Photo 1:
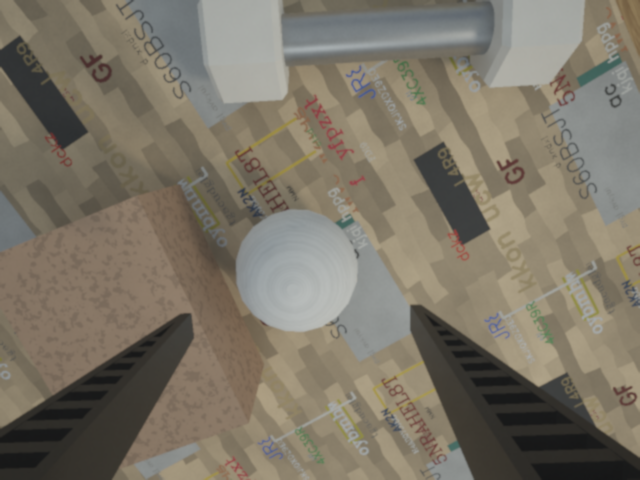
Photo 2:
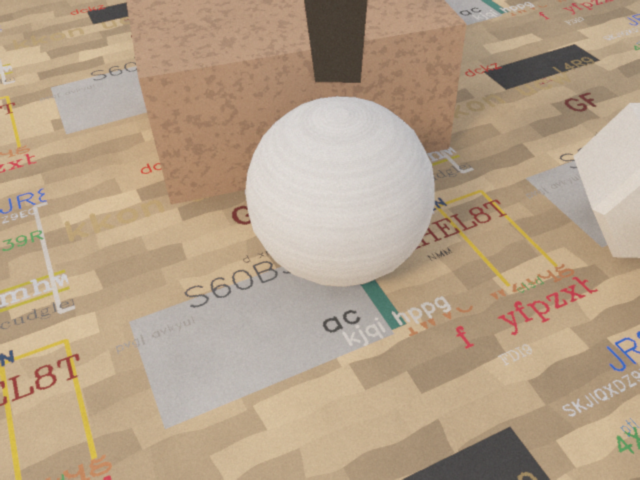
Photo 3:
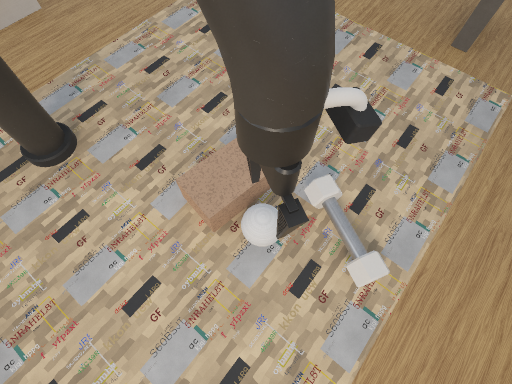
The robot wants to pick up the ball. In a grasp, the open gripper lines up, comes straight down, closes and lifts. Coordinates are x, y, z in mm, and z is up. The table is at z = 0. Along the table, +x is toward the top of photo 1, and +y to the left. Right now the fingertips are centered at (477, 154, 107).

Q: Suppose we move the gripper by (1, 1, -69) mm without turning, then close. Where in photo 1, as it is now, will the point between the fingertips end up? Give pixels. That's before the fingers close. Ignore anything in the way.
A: (304, 267)

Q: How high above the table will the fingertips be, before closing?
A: 38 mm

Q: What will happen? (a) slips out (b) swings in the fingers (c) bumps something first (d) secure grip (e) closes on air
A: d

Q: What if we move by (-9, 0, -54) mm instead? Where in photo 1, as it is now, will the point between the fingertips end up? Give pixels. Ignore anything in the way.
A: (306, 294)

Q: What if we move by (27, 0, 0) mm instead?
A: (300, 251)

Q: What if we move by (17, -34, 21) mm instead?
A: (407, 297)

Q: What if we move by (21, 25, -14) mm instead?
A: (237, 255)

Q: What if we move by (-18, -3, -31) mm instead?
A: (311, 329)

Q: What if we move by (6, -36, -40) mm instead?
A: (383, 274)

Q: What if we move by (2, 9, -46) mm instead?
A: (287, 278)

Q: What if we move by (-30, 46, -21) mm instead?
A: (197, 365)
